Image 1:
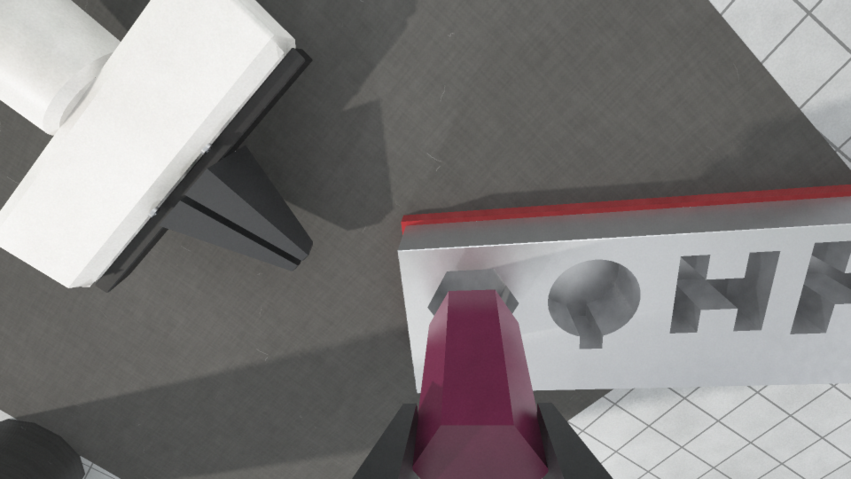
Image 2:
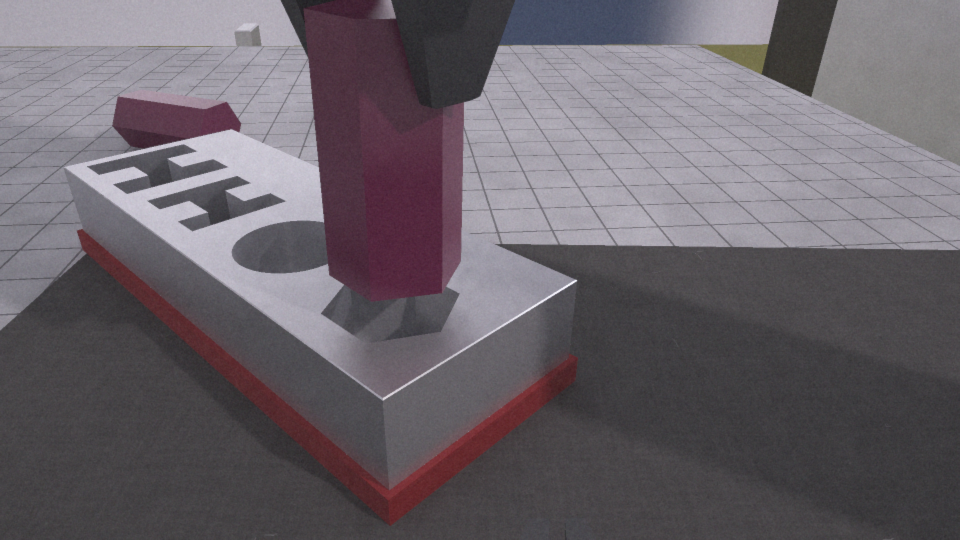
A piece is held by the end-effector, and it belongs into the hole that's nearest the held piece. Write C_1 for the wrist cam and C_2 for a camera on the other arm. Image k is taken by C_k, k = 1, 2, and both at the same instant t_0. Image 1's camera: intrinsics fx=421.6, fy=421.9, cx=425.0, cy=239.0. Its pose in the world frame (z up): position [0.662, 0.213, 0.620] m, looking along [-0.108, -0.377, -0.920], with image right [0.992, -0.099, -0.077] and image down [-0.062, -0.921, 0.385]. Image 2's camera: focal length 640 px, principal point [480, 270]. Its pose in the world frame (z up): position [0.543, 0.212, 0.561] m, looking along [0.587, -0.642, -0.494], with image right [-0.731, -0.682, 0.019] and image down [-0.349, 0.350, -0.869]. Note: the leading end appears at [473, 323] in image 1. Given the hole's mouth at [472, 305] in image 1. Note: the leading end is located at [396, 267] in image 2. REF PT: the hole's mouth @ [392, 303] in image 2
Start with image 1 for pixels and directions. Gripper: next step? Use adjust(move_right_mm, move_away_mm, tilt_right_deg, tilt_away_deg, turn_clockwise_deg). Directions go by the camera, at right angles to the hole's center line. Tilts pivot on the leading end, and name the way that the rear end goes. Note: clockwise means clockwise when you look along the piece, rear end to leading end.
adjust(0.1, -2.2, 0, -1, -1)
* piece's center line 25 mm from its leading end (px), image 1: [474, 365]
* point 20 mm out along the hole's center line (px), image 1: [474, 333]
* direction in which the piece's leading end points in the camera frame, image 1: [0.08, -0.40, 0.91]
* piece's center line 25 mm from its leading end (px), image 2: [393, 180]
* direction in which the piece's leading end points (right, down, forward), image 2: [-0.03, 0.87, 0.49]
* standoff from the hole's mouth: 10.3 mm
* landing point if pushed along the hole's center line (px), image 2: [398, 300]
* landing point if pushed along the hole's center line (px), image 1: [472, 309]

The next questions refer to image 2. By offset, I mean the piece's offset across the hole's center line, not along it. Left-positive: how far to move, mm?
1.8 mm

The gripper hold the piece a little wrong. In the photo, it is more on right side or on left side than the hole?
Right side

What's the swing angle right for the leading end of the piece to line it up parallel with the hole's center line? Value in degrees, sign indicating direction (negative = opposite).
+1
